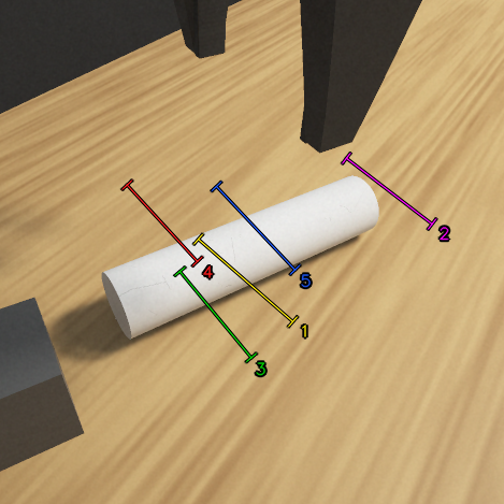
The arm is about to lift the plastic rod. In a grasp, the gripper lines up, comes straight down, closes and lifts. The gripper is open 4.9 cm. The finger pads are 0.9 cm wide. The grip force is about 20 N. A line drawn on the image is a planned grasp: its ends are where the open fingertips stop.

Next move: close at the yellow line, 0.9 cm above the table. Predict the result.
It's held firmly, and lifts cleanly.
